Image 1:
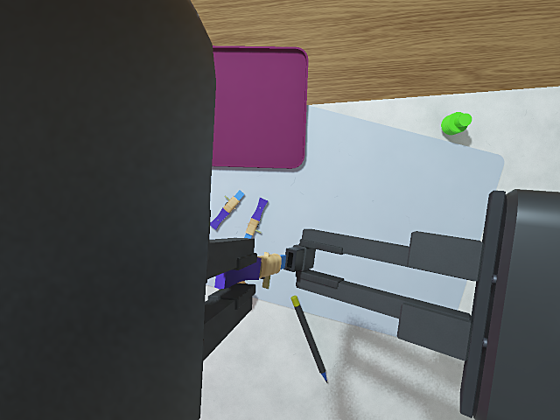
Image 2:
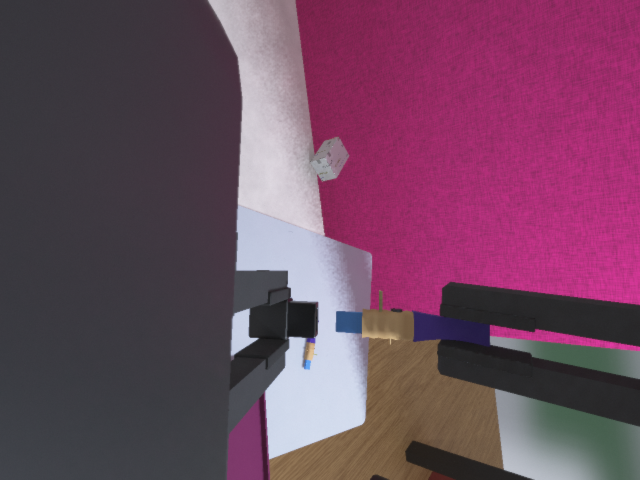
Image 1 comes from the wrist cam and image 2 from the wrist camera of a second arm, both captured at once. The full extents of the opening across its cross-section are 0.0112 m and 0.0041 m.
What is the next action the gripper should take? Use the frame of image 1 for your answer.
It's lined up and straight, so push it straight in.
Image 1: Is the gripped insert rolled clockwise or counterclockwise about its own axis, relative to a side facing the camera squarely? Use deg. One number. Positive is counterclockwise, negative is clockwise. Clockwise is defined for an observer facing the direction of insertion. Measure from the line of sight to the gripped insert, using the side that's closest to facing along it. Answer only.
-24
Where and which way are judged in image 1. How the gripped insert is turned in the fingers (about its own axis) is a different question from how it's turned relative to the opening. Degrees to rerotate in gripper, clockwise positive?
-8°
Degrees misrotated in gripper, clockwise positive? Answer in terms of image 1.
+8°
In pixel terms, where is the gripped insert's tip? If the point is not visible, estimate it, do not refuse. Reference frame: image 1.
(284, 261)
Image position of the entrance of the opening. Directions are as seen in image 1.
(289, 260)
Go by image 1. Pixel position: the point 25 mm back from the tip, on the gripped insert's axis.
(265, 265)
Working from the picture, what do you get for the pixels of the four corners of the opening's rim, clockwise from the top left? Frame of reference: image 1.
(288, 252), (293, 253), (291, 268), (286, 266)
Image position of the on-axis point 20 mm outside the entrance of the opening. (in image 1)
(276, 263)
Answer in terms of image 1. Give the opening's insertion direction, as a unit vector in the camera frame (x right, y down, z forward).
[0.53, 0.04, 0.85]
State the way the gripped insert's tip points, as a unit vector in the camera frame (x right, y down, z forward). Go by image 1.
[0.52, 0.05, 0.85]
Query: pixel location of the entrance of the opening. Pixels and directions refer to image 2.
(316, 319)
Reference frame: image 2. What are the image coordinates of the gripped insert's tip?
(336, 321)
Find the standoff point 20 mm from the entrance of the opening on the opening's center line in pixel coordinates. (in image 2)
(357, 321)
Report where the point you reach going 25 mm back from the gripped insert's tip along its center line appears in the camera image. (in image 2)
(388, 324)
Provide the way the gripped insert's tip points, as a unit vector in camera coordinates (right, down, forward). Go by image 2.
[-0.98, -0.01, 0.18]
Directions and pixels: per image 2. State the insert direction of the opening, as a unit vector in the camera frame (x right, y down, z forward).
[-0.98, -0.01, 0.18]
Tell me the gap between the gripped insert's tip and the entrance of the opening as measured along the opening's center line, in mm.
9
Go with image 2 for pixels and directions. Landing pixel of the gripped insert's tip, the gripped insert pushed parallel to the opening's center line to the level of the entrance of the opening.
(316, 320)
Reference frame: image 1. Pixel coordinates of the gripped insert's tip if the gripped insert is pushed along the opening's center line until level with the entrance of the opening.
(290, 259)
